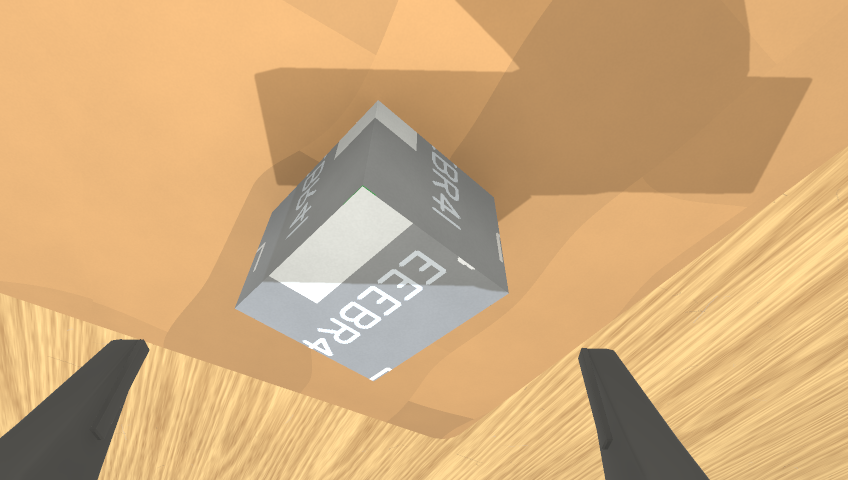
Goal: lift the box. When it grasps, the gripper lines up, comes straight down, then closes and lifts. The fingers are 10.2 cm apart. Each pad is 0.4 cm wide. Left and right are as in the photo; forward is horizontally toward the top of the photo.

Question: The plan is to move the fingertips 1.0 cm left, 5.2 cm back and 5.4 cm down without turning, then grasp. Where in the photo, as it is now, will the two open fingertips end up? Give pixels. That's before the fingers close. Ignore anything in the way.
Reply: (229, 314) and (496, 319)

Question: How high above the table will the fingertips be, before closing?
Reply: 3.8 cm

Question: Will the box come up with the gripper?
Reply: No

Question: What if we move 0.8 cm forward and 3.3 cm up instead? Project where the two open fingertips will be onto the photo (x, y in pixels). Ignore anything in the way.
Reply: (53, 462) and (628, 473)

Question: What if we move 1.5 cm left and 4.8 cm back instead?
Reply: (155, 444) and (497, 451)

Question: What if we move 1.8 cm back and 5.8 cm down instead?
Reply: (237, 241) and (532, 246)

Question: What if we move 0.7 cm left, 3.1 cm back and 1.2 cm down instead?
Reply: (177, 375) and (524, 381)

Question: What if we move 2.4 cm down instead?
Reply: (184, 272) and (560, 280)

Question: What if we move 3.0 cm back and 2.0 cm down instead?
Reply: (210, 352) and (545, 359)

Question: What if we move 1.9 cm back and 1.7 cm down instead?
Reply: (196, 336) and (553, 343)

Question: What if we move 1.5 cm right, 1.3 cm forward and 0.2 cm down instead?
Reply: (199, 301) and (656, 310)
